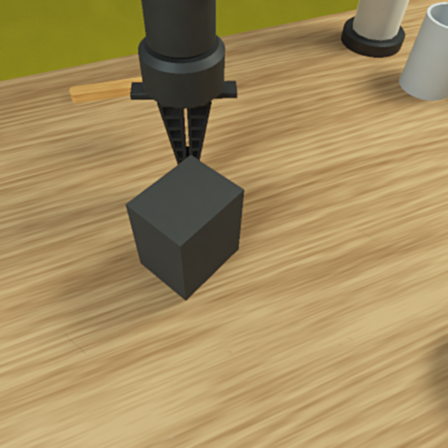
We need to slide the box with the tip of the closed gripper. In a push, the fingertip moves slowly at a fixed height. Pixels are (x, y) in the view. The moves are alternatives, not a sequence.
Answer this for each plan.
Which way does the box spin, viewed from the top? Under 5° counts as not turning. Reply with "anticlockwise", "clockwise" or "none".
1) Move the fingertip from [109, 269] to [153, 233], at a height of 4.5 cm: clockwise
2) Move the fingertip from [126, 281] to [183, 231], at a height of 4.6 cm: none
